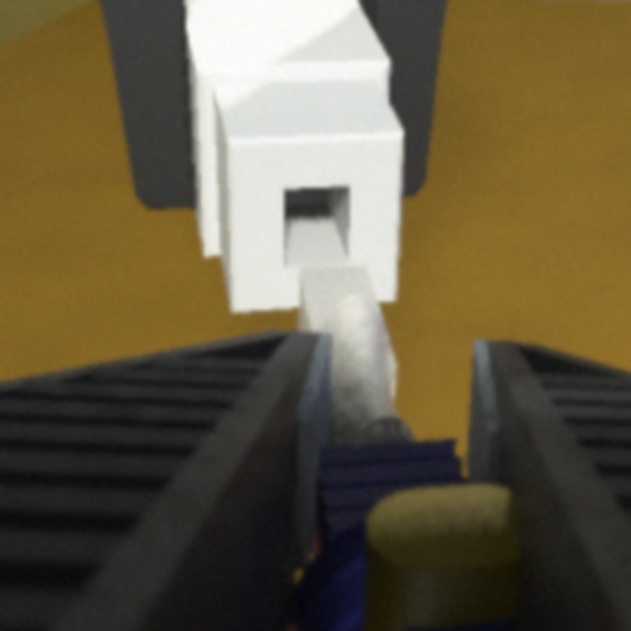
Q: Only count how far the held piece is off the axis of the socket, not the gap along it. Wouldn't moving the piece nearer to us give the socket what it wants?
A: Yes
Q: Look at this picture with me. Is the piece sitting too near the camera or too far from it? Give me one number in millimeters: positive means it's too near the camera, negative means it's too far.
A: -1 mm
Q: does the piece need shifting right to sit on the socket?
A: yes
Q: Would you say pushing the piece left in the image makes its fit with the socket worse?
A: Yes
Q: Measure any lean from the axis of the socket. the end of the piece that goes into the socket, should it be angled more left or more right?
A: left
